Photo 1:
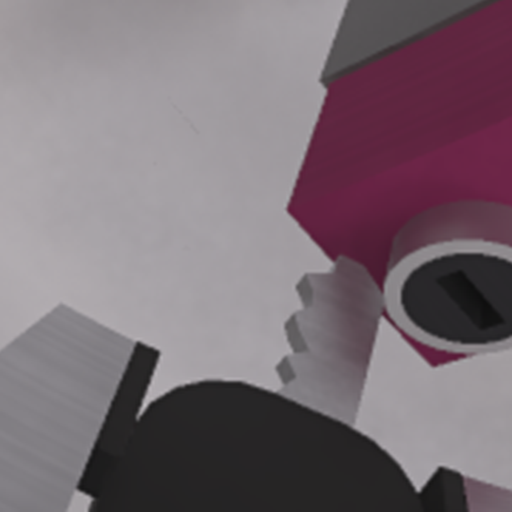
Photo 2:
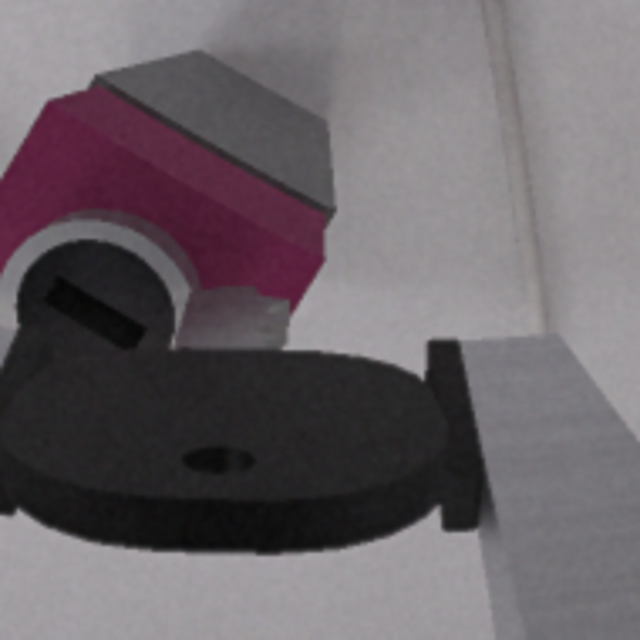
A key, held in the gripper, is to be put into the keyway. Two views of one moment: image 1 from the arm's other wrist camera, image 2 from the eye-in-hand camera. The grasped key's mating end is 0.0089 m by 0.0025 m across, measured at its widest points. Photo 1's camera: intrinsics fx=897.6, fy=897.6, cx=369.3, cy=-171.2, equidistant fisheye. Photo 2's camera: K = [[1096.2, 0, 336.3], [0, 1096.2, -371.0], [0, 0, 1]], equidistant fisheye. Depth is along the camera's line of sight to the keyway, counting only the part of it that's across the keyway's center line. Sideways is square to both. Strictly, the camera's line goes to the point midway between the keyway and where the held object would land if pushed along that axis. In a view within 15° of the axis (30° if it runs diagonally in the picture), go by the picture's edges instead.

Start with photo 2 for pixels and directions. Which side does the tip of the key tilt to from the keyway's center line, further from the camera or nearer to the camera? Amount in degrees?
0°
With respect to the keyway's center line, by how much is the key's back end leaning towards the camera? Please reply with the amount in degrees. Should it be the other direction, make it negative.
0
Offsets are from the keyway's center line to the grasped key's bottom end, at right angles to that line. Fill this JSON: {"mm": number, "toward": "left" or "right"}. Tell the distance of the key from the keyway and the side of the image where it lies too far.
{"mm": 11, "toward": "right"}
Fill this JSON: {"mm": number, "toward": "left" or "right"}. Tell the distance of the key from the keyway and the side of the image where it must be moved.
{"mm": 11, "toward": "left"}
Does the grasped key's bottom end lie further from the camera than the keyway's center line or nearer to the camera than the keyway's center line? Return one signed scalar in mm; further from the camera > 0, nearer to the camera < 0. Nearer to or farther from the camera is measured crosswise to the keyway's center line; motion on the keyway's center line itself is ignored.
-8
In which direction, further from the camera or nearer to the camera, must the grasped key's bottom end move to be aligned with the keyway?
Further
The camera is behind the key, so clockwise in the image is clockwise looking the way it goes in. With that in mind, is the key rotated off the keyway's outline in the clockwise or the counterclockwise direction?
It's rotated off in the counterclockwise direction.
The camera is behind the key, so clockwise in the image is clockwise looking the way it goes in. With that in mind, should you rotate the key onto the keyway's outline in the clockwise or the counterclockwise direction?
Rotate it in the clockwise direction.
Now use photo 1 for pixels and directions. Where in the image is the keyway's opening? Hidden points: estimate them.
(471, 300)
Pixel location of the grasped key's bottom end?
(346, 266)
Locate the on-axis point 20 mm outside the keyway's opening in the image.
(455, 456)
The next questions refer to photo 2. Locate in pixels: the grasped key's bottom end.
(241, 298)
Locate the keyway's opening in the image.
(94, 314)
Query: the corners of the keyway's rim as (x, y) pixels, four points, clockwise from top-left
(57, 274), (148, 328), (132, 354), (41, 300)
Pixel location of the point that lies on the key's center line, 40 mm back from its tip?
(220, 479)
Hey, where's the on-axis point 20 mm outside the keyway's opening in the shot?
(42, 379)
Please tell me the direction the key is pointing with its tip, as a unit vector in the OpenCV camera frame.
[-0.05, 0.33, 0.94]
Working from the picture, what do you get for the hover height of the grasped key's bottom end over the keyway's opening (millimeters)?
0 mm
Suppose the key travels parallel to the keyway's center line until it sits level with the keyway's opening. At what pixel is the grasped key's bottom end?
(241, 298)
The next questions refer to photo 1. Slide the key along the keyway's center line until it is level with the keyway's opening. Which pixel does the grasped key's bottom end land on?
(347, 265)
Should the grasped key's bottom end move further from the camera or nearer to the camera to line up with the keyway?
Further
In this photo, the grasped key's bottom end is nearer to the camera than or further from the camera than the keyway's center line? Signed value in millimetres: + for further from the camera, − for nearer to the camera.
-3
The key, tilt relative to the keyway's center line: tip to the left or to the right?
Right
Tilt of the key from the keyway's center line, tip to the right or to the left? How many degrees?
Right, 2°
